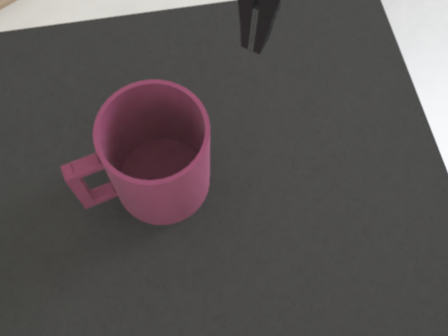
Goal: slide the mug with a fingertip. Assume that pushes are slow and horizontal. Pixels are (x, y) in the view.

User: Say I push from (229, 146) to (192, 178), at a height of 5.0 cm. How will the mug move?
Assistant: It slides, and turns clockwise by about 25° (seen from above).
